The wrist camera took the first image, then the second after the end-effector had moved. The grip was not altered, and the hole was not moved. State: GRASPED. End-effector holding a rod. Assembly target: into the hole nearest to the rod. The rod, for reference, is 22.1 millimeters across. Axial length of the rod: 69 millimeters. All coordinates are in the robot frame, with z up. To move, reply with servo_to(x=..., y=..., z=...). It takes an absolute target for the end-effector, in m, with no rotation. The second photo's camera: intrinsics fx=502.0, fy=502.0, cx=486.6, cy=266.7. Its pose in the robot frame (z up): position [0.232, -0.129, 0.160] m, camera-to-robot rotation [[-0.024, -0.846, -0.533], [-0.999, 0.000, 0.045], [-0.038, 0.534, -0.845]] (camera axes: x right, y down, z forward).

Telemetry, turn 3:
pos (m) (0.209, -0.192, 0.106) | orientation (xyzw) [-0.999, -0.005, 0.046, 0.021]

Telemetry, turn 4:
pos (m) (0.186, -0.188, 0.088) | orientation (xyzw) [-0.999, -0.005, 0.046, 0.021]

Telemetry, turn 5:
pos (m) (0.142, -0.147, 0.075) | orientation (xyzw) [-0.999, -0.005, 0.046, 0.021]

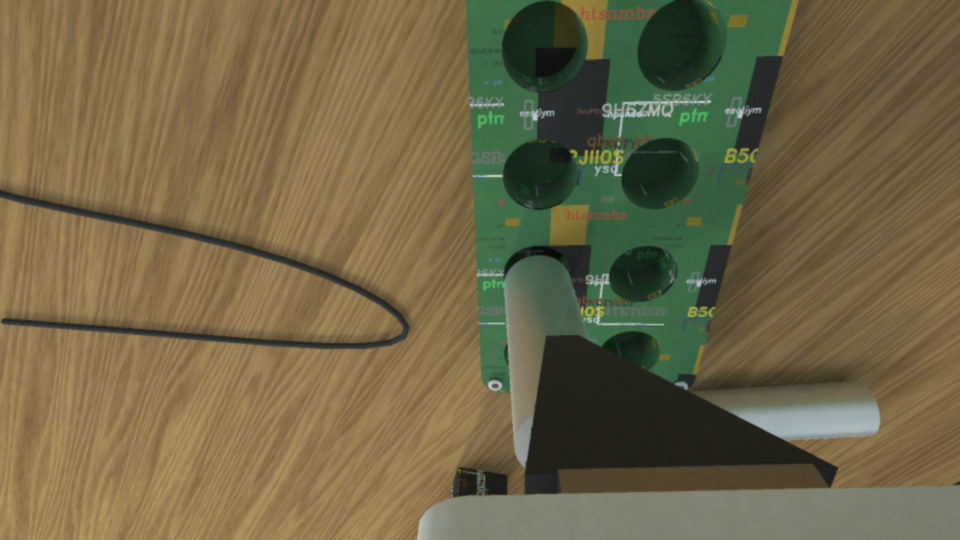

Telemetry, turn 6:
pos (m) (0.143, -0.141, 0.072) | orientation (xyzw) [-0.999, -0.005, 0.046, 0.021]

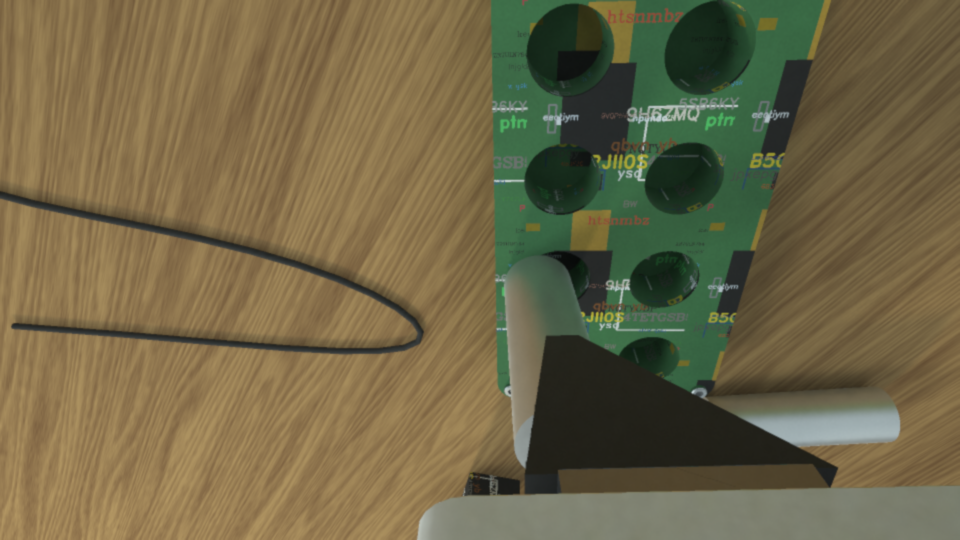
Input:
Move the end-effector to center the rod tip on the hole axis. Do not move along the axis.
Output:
servo_to(x=0.144, y=-0.147, z=0.072)
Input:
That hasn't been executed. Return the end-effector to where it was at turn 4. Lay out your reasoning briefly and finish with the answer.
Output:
Now at (0.143, -0.141, 0.072)
Move by (0.043, -0.047, 0.016)
x: 0.143 + 0.043 = 0.186
y: -0.141 - 0.047 = -0.188
z: 0.072 + 0.016 = 0.088
Final answer: servo_to(x=0.186, y=-0.188, z=0.088)
